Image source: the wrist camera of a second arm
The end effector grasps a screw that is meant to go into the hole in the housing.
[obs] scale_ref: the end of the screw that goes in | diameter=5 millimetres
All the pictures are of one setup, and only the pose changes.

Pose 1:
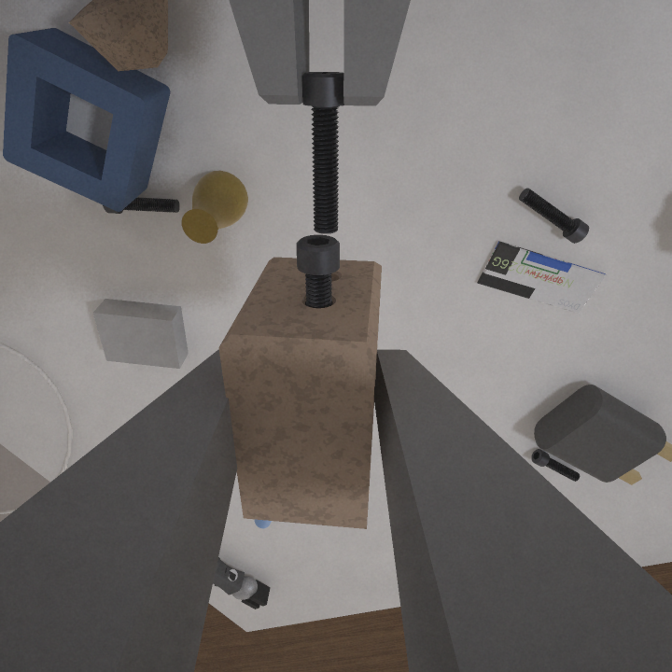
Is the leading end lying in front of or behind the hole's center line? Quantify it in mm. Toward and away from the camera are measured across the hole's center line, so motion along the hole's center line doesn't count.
0.0 mm

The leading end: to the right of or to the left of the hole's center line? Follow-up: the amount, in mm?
0.0 mm
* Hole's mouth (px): [326, 275]
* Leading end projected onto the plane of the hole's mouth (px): [326, 275]
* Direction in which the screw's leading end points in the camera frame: [-0.01, 0.85, 0.52]

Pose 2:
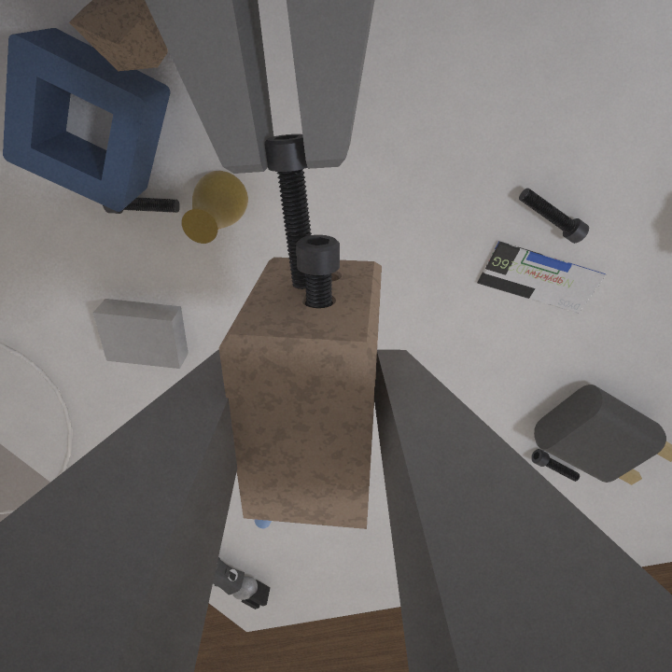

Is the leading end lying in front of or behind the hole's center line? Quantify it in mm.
In front, 4.9 mm

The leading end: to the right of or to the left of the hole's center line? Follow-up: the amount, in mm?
Left, 4.5 mm
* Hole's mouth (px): [326, 275]
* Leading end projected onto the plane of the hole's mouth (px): [304, 285]
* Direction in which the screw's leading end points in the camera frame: [0.08, 0.85, 0.51]

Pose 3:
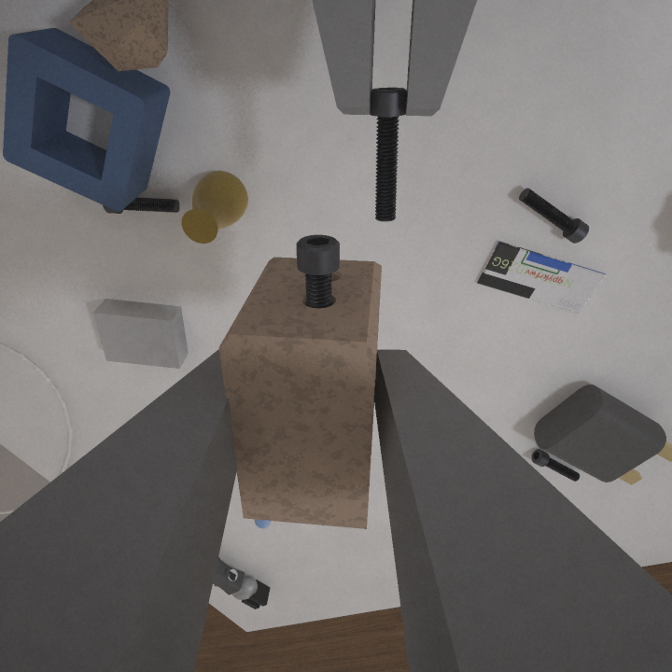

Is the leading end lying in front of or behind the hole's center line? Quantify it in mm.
Behind, 20.3 mm

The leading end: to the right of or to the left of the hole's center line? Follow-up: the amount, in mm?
Right, 12.8 mm
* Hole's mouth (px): [326, 275]
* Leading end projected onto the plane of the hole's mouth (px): [384, 242]
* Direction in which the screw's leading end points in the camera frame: [0.02, 0.85, 0.52]

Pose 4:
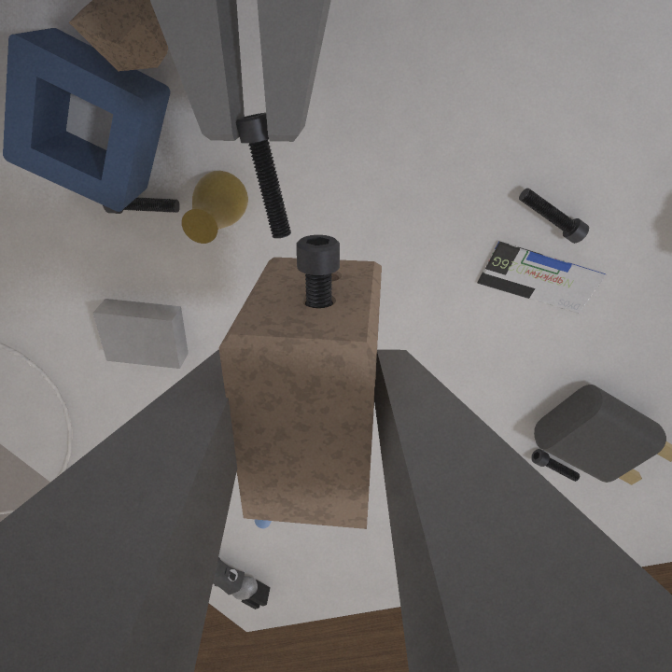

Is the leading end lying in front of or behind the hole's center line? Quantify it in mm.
Behind, 23.7 mm

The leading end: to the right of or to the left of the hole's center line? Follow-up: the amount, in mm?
Left, 9.7 mm
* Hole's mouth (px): [326, 275]
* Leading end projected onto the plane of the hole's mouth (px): [282, 237]
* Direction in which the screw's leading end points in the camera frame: [0.18, 0.84, 0.50]

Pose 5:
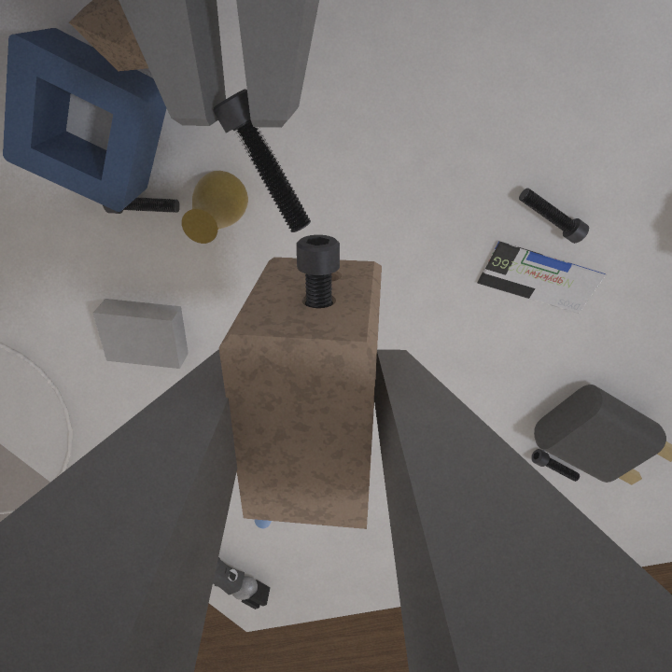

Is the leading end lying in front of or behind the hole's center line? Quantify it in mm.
Behind, 6.9 mm

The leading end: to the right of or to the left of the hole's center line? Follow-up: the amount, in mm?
Left, 5.1 mm
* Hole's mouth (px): [326, 275]
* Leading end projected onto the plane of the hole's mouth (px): [302, 263]
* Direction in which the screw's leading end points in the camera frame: [0.45, 0.77, 0.44]

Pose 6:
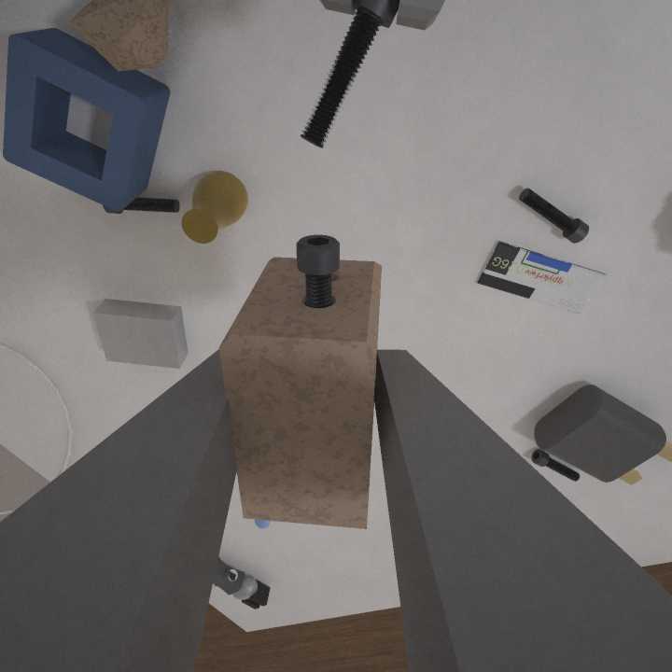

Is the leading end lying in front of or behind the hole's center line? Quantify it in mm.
Behind, 3.4 mm

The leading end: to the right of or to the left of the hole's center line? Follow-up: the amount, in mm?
Left, 2.5 mm
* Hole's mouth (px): [326, 275]
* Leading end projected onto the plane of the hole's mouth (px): [314, 269]
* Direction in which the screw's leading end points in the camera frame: [-0.46, 0.80, 0.38]

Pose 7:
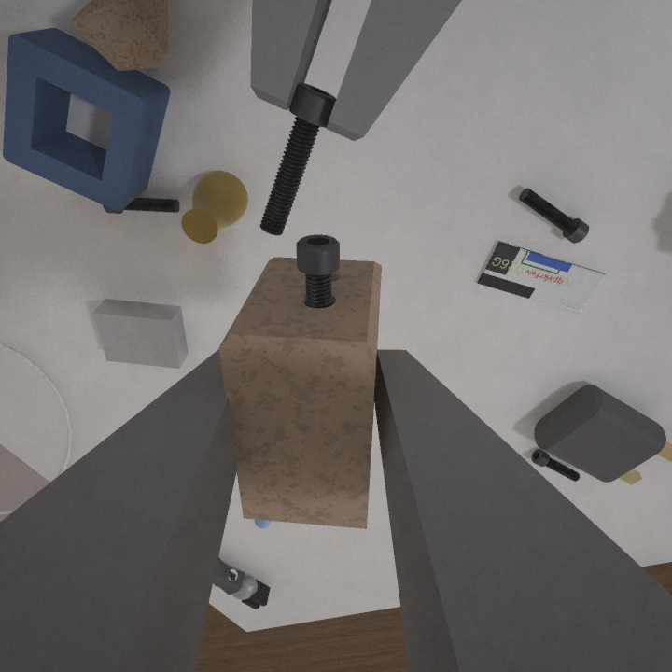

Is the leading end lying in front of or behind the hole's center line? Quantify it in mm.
Behind, 3.7 mm

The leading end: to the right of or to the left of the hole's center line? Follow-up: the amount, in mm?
Left, 11.0 mm
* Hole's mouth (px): [326, 275]
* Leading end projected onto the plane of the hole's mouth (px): [273, 269]
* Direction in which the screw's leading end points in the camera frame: [-0.37, 0.78, 0.50]

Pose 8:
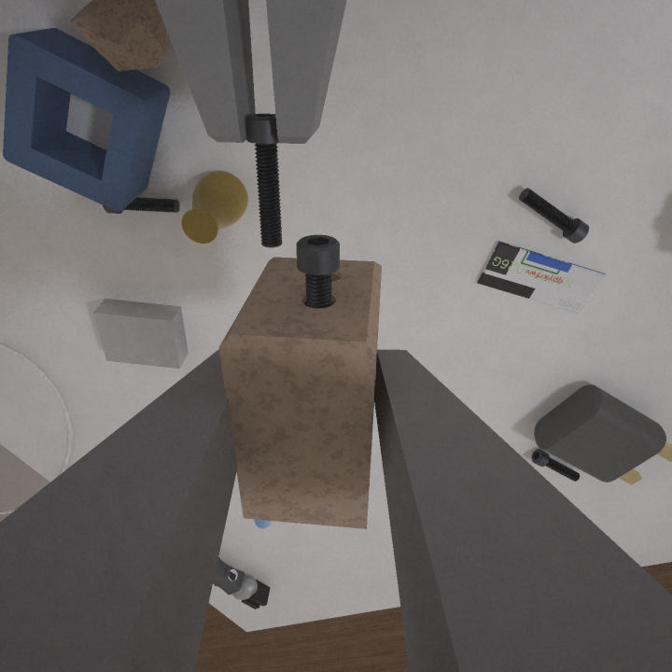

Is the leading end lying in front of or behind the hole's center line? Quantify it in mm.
Behind, 15.9 mm

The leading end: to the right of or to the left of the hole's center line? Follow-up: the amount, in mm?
Left, 11.7 mm
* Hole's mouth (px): [326, 275]
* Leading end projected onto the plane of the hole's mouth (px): [272, 249]
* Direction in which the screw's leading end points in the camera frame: [-0.01, 0.85, 0.52]
